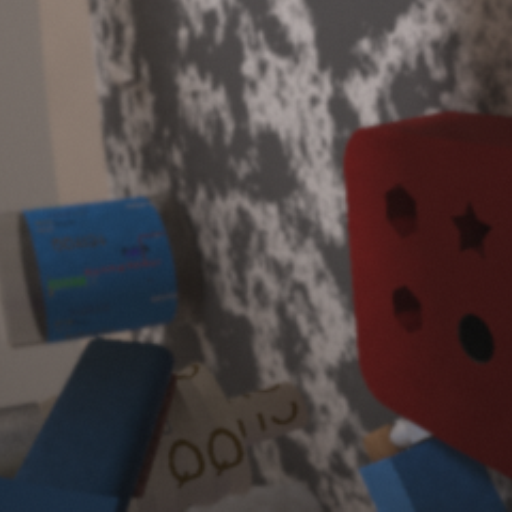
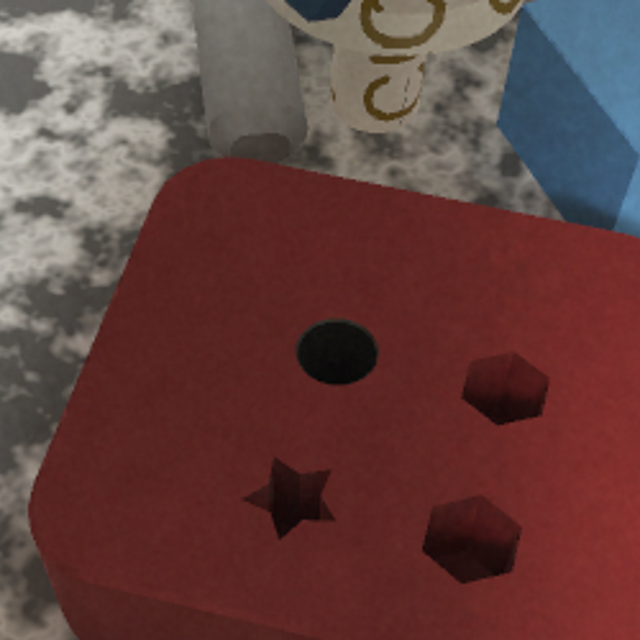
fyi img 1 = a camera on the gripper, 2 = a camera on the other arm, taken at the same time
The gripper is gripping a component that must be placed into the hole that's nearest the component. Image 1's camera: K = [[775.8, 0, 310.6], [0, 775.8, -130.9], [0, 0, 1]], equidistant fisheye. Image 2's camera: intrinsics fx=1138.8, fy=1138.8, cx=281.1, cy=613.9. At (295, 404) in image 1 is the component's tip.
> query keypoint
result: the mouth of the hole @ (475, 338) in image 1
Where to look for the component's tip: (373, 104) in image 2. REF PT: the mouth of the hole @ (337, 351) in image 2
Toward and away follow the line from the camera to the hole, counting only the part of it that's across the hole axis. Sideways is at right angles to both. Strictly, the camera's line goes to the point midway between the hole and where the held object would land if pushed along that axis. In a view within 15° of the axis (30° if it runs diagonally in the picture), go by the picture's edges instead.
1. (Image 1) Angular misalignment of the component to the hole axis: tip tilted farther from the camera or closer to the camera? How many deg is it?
2 degrees closer

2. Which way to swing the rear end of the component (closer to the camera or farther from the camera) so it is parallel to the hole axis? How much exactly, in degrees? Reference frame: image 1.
2 degrees closer

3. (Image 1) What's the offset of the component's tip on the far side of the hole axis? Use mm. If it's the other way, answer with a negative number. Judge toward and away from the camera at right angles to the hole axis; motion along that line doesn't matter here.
1.9
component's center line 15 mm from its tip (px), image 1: (213, 430)
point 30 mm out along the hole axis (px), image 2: (350, 170)
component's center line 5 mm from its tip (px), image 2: (379, 58)
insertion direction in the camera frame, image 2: [0.00, 0.43, 0.90]
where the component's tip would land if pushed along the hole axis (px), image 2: (351, 348)
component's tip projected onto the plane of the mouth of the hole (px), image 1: (470, 341)
